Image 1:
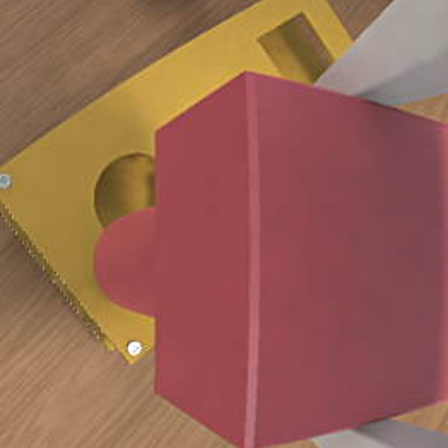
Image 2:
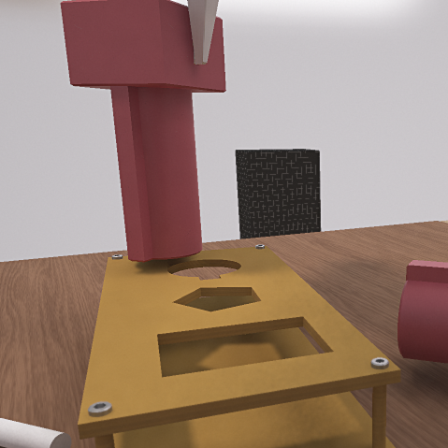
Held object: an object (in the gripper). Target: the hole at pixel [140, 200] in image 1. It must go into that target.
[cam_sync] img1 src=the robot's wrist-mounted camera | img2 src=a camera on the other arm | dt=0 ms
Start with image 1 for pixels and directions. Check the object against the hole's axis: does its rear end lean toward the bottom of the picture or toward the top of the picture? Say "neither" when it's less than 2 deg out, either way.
neither

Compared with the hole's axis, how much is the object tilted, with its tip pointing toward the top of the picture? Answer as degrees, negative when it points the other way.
0

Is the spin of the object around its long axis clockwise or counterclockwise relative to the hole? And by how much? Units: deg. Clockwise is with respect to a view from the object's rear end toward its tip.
39 deg clockwise

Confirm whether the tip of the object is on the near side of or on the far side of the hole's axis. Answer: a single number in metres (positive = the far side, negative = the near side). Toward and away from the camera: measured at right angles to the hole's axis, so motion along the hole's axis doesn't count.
-0.0072

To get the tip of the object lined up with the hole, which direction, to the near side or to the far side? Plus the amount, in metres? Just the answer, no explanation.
0.0072 m to the far side
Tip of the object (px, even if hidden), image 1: [140, 262]
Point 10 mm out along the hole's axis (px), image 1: [148, 197]
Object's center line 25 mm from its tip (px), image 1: [162, 262]
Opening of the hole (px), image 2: [204, 267]
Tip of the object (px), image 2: [167, 252]
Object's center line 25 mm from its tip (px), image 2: [163, 210]
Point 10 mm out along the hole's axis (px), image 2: [203, 250]
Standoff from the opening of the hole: 0.0067 m
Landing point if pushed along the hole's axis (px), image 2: [168, 263]
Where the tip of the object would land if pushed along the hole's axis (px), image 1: [135, 262]
